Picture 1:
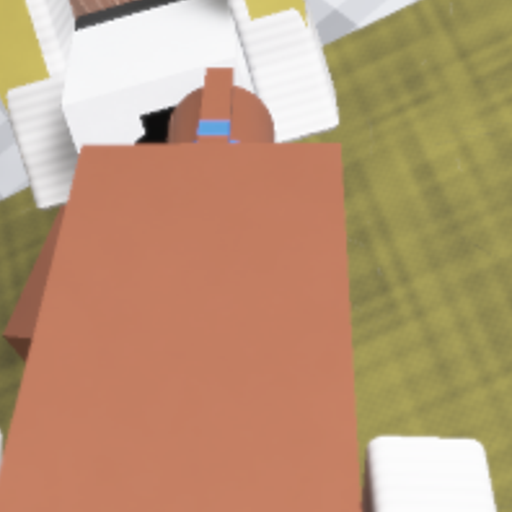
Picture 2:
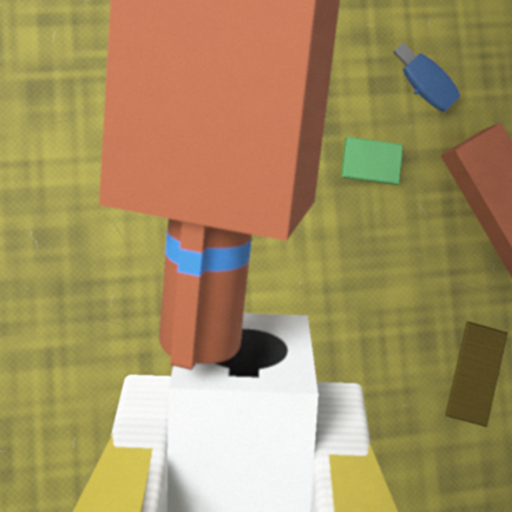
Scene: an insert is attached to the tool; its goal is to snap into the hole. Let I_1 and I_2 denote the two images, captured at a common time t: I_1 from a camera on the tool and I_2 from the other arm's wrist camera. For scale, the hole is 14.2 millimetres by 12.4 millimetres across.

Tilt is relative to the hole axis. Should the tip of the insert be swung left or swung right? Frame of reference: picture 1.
It should be swung left.
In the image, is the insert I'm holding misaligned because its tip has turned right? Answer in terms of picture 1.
Yes
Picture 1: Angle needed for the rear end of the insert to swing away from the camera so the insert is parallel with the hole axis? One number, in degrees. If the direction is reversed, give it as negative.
-1
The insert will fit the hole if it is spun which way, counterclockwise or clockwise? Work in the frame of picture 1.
counterclockwise
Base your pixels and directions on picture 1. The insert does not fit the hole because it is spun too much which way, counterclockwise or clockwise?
clockwise
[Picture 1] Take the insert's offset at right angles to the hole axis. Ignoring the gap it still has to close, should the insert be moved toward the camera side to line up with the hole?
No
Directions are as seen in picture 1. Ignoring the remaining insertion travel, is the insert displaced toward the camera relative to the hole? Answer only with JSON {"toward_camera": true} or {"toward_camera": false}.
{"toward_camera": true}
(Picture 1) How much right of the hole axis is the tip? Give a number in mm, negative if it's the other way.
+5
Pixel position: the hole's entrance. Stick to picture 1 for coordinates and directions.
[180, 175]
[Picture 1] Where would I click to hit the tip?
[222, 129]
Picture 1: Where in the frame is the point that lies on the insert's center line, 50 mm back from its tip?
[196, 417]
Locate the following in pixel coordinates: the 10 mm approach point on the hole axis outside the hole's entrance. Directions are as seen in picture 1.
[179, 219]
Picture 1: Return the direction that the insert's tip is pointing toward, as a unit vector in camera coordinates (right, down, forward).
[0.05, -0.34, 0.94]
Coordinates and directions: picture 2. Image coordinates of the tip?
[199, 344]
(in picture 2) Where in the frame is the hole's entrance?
[245, 348]
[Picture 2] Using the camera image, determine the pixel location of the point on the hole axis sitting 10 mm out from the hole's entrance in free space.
[247, 283]
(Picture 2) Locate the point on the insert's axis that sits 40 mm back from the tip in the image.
[226, 50]
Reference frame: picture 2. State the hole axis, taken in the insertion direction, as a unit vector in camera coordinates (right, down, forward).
[-0.04, 0.97, 0.25]
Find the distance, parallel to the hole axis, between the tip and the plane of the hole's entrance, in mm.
3 mm
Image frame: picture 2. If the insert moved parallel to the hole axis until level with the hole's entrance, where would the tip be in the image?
[198, 365]
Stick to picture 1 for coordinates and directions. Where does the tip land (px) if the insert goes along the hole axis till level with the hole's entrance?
[221, 116]
